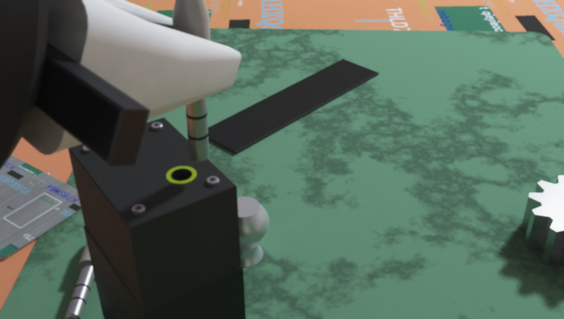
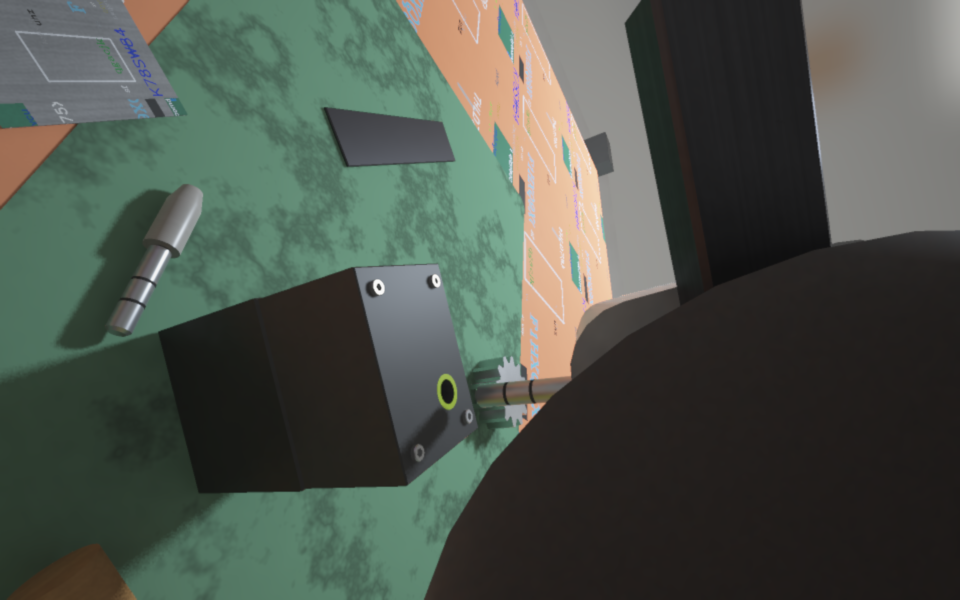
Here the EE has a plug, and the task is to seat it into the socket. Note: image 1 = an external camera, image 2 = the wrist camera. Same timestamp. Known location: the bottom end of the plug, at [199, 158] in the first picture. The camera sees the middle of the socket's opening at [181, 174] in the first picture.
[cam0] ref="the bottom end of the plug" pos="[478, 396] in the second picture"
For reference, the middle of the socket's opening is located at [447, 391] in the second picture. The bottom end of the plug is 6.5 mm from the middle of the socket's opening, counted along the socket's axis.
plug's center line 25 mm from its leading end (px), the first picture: [195, 89]
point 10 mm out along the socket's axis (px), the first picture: [178, 148]
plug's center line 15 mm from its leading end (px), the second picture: [527, 392]
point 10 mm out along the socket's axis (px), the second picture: [478, 387]
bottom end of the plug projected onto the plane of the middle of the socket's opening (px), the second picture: [459, 398]
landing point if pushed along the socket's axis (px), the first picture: [200, 175]

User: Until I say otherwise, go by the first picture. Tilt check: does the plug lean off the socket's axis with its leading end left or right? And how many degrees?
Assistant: 1° left

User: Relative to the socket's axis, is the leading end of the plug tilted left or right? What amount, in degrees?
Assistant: 1° left

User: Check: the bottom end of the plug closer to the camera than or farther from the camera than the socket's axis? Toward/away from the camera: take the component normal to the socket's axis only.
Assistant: closer

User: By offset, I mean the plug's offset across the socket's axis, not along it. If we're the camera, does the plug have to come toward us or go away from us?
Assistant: away from us

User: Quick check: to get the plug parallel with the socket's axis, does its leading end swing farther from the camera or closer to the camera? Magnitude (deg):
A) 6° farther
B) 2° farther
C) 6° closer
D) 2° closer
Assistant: D

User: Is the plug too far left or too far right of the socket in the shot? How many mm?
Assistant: Right, 6 mm

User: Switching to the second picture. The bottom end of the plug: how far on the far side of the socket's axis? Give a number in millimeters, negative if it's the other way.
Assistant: 6

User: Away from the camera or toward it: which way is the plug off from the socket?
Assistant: away

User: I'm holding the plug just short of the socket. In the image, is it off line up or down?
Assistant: down
